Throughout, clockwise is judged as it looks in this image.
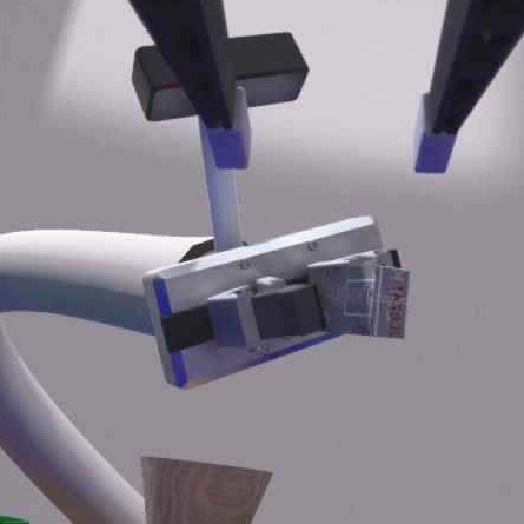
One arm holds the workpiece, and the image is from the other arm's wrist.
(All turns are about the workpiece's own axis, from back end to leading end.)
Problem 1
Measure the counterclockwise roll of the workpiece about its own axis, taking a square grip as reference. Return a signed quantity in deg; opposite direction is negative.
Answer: -22
